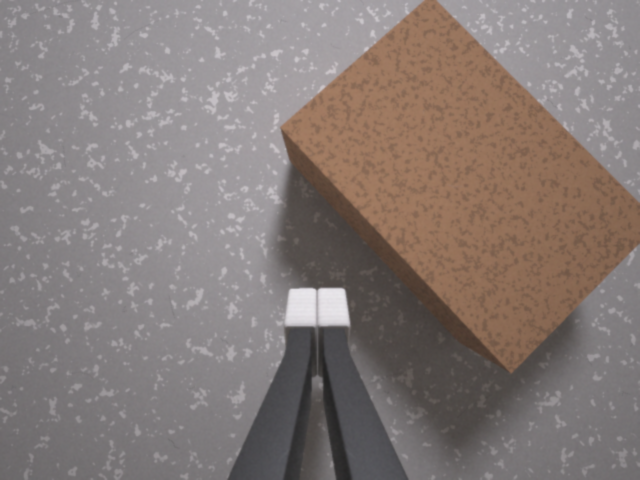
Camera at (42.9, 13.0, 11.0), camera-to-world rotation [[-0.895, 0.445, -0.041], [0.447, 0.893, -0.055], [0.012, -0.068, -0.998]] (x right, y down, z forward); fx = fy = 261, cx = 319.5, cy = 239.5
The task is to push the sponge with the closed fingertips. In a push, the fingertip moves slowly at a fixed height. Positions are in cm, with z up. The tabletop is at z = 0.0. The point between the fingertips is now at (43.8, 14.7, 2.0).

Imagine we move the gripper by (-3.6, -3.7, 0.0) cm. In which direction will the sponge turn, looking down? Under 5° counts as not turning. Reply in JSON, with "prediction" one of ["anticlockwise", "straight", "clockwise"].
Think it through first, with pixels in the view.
The push goes from (317, 314) to (361, 172).
In the view, it goes mostly up.
The center of mass is at (446, 187). Projected to the push's height, it's at (453, 183).
The push's line passes left of the center of mass.
Pushing up, left of the center of mass, turns it clockwise.
Answer: {"prediction": "clockwise"}
